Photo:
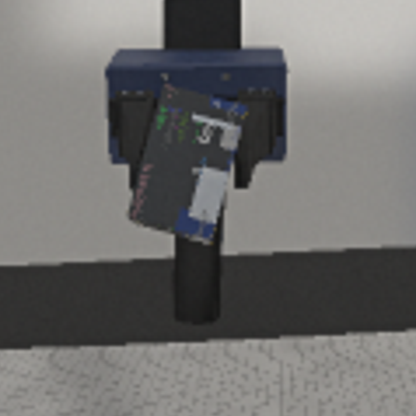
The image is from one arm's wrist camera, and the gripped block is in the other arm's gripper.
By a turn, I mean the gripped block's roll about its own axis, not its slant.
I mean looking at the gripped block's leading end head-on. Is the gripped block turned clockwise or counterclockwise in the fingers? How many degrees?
15 deg clockwise
